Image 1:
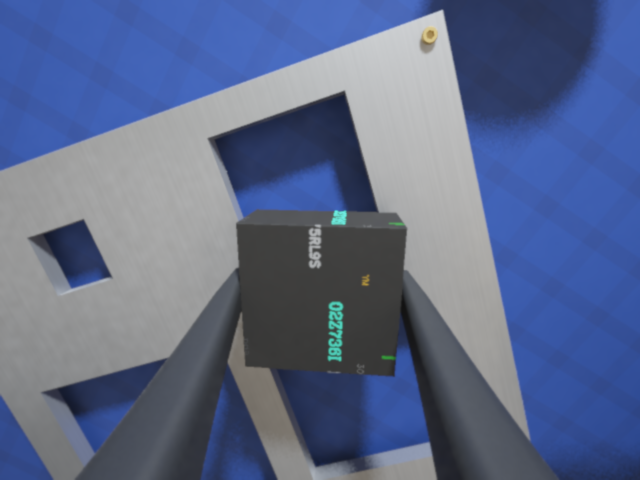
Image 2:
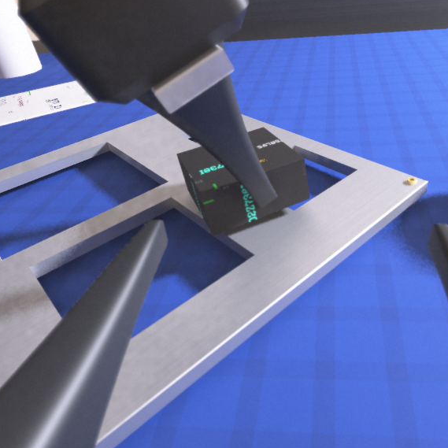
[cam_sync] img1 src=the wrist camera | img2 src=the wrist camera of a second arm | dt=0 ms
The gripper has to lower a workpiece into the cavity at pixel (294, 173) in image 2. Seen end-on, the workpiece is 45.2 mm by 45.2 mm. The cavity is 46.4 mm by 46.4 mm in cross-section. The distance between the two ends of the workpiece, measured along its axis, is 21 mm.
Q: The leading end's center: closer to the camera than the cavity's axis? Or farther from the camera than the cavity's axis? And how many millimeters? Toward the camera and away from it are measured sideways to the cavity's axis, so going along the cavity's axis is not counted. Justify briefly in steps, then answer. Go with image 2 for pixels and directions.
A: Leading end at [245, 194], cavity at [294, 173]
Gap along the axis ≈ 3.2 mm
Pushed straight in, it lands at [246, 200]
Its miss has a component of 20.3 px closer to the camera
Scale that way ≈ 1.06 px/mm
Offset = 20.3 / 1.06 = 19.2 mm
Final answer: 19.2 mm closer
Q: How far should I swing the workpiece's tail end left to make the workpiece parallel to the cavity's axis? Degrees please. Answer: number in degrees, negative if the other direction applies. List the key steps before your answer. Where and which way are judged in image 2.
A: Leading end at [245, 194]
10 mm back along its center line: [241, 176]
If it were straight, that would be at [242, 176]
The difference has a component of 1.2 px left
At about 2.19 px/mm, that's 1.2 / 2.19 = 0.5 mm
Its tail end leans asin(0.5 / 10) = 3° that way, so its leading end points right
Final answer: -3
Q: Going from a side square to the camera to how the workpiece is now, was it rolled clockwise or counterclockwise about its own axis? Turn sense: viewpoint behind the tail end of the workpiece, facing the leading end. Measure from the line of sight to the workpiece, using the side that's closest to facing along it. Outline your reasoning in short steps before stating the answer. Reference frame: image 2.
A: Across its leading end, its midline runs from [199, 211] to [288, 179]
Square to the camera, that would run from [197, 205] to [291, 183]
So it's rolled about 14° counterclockwise
Final answer: Counterclockwise
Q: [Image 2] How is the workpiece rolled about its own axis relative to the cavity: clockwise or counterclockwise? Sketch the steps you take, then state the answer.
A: Across its leading end, its midline runs from [199, 211] to [288, 179]
Matched to the cavity, that would run from [205, 217] to [280, 174]
So it's rolled about 18° clockwise
Final answer: Clockwise
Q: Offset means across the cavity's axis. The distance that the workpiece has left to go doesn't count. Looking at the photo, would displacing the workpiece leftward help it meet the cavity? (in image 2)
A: No
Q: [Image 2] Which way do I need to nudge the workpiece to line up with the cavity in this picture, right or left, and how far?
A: Right, 25.2 mm
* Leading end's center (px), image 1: [324, 275]
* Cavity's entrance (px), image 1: [297, 185]
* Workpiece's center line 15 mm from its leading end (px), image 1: [320, 295]
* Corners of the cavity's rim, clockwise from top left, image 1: [207, 138], [345, 90], [384, 231], [256, 268]
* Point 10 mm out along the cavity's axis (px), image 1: [294, 188]
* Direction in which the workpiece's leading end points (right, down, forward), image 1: [0.09, -0.27, 0.96]
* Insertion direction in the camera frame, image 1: [0.04, -0.24, 0.97]
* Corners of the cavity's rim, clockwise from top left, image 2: [231, 177], [294, 145], [357, 169], [293, 210]
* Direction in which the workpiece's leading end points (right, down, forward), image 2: [0.13, 0.85, 0.50]
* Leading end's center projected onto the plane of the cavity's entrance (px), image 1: [324, 272]
